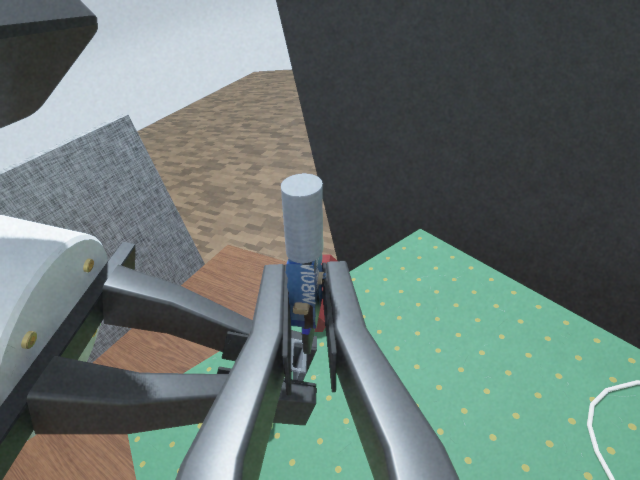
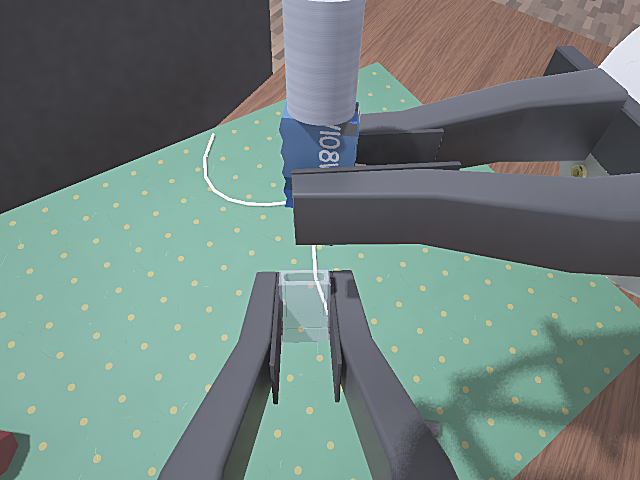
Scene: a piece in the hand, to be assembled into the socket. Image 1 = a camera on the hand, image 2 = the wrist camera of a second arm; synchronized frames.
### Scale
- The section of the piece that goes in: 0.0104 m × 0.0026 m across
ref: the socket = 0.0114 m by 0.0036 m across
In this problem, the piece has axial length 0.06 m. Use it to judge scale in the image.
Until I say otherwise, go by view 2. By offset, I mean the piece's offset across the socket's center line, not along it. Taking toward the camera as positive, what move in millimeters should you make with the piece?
1 mm
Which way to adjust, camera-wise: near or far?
Near.
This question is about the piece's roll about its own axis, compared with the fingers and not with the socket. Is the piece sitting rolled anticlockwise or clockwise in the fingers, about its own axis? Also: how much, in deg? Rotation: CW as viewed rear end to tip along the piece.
Clockwise, 12 degrees
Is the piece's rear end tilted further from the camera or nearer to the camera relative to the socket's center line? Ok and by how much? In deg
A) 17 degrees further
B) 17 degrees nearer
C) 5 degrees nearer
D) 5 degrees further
B
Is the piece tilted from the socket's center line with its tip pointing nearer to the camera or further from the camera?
Further
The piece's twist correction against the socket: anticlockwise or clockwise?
The twist correction is anticlockwise.
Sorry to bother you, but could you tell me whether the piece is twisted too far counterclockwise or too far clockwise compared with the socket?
Clockwise
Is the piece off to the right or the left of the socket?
It's off to the right.
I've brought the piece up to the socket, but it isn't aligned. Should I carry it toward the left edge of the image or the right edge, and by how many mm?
The left edge, 4 mm
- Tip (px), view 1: [309, 343]
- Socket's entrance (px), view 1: [298, 354]
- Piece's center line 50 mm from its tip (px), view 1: [303, 217]
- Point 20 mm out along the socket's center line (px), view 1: [312, 317]
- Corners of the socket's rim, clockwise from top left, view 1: [294, 341], [303, 343], [302, 368], [292, 367]
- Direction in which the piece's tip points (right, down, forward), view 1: [0.02, 0.82, 0.57]
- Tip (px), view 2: [317, 241]
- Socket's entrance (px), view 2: [304, 276]
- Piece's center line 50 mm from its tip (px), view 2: [322, 54]
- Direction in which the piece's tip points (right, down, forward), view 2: [-0.02, 0.64, 0.77]
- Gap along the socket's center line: 11 mm
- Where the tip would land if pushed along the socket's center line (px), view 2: [317, 273]
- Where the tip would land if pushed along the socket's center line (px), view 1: [301, 363]
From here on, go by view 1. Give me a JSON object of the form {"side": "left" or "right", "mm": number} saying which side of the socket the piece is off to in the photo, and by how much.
{"side": "right", "mm": 2}
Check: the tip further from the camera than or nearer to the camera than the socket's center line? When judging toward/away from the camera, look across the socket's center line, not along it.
Nearer
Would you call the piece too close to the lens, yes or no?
Yes
